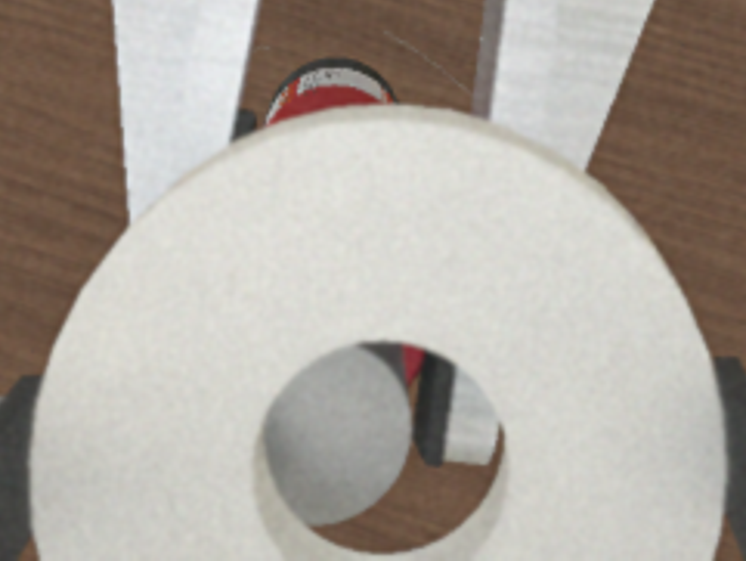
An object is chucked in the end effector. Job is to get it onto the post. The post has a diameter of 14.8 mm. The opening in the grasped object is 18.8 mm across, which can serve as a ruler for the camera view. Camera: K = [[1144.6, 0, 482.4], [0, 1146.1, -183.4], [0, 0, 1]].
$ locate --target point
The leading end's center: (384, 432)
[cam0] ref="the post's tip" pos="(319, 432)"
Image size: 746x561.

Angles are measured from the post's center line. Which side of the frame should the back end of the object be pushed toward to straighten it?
Right

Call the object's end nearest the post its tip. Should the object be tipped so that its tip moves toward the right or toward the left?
Its tip should move toward the left.

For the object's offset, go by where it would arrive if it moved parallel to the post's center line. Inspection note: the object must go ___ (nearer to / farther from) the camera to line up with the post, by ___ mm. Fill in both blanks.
Farther from, 1.9 mm

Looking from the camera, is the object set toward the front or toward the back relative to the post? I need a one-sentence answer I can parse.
It is set toward the front.

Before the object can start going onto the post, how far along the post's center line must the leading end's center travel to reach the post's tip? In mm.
4.4 mm

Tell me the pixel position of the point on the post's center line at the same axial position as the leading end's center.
(317, 462)

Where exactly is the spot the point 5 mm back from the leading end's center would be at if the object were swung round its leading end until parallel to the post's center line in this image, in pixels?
(387, 468)

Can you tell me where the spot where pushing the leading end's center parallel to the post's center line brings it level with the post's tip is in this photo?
(383, 404)

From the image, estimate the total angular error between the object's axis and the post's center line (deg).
5
